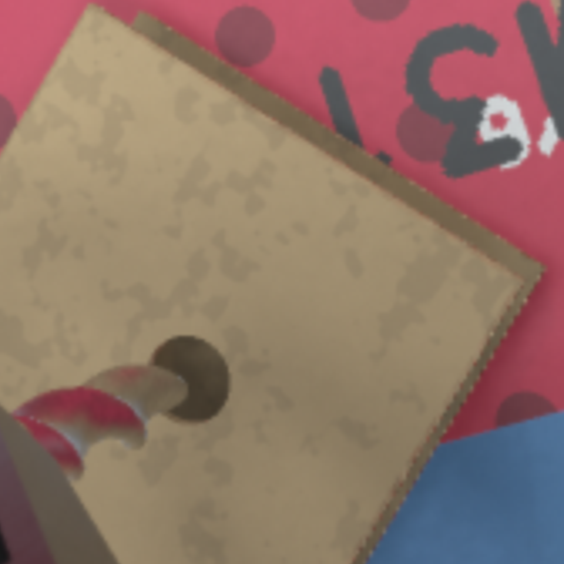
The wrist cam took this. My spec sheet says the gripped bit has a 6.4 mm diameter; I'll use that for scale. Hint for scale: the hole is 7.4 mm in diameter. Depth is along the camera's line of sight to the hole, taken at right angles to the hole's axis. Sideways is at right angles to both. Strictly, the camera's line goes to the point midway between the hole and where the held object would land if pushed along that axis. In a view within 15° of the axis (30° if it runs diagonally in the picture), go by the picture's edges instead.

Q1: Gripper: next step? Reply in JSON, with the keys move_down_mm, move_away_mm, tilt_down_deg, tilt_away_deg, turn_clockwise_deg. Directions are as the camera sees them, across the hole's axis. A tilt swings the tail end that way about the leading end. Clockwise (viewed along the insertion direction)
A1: {"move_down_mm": -0.1, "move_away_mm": -0.3, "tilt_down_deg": 0, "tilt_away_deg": 0, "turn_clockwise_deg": 0}
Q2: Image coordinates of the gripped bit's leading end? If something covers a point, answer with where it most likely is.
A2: [151, 396]
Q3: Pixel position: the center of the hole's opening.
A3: [187, 380]
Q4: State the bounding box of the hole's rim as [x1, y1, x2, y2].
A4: [145, 335, 230, 424]
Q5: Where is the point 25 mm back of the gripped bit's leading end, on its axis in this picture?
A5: [57, 438]
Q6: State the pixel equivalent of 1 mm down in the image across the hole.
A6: 12.3
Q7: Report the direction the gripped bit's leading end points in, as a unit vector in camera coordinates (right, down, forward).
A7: [0.35, 0.13, 0.93]
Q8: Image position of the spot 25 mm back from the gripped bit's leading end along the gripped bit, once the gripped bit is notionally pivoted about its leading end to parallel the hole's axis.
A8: [57, 438]
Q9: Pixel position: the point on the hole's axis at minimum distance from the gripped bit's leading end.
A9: [154, 394]
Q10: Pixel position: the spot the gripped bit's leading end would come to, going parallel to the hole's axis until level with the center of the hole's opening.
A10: [184, 382]
